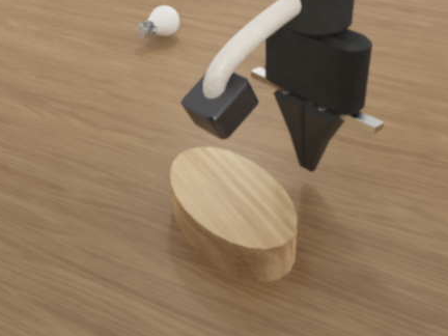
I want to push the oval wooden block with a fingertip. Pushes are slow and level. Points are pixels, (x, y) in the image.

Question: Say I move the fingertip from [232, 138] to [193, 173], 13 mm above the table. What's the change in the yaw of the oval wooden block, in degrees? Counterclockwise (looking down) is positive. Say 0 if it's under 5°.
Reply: 15
